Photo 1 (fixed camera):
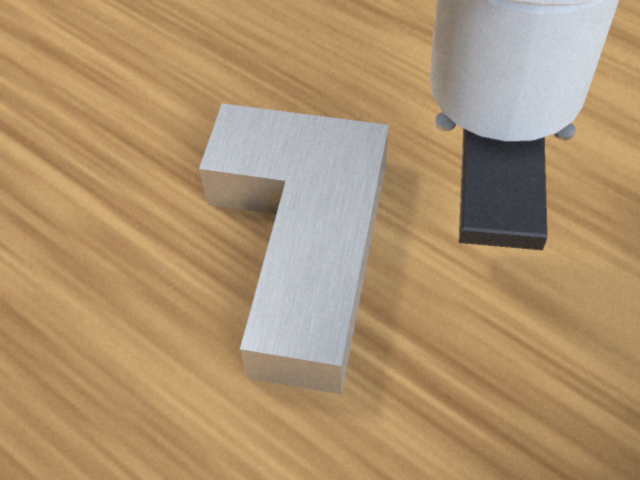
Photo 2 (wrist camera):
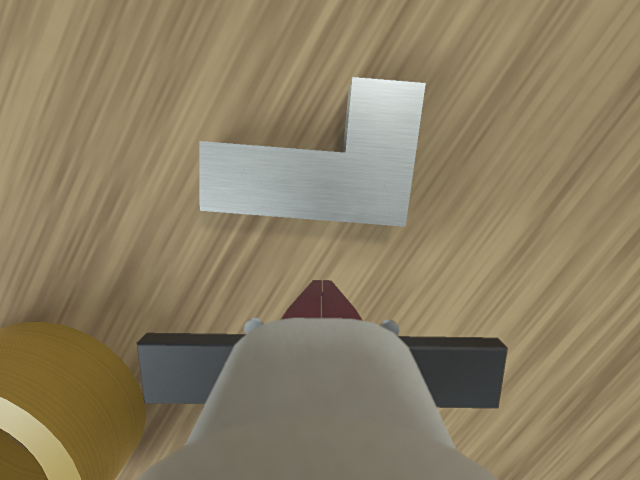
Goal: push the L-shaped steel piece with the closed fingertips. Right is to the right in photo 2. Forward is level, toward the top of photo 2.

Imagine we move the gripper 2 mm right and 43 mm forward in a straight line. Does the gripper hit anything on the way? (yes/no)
yes
